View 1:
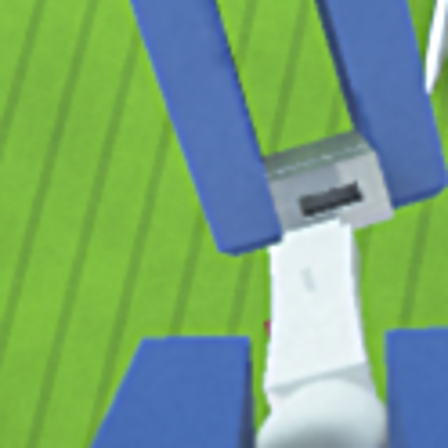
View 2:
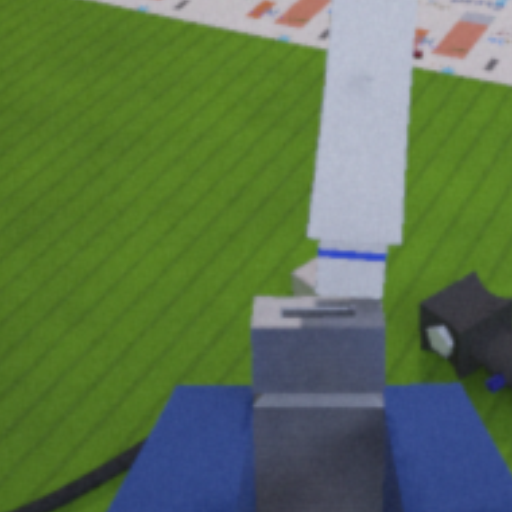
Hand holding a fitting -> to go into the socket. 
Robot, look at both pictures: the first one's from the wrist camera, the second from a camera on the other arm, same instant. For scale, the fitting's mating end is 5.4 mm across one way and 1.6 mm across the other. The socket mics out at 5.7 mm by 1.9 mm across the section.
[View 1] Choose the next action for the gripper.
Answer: Tilt the fitting's back end 2 degrees right and 11 degrees up in the image, pivoting on its tip. Shift the fitting 1.7 mm right and 3.1 mm up in the image. Then guide it straight in.
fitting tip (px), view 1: [313, 233]
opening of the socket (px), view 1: [331, 200]
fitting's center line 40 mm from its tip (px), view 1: [321, 423]
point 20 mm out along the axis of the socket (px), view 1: [348, 234]
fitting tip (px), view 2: [348, 294]
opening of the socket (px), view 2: [318, 312]
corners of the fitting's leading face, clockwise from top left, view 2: [315, 290], [380, 295], [381, 299], [315, 294]
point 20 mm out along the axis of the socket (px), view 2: [316, 69]
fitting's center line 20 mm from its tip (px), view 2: [369, 54]
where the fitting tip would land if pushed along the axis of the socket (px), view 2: [348, 300]
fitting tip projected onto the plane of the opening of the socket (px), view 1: [313, 232]
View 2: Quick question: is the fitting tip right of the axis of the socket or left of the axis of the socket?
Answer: right
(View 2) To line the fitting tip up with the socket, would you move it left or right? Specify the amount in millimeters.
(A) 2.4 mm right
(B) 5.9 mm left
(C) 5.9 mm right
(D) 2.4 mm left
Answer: D
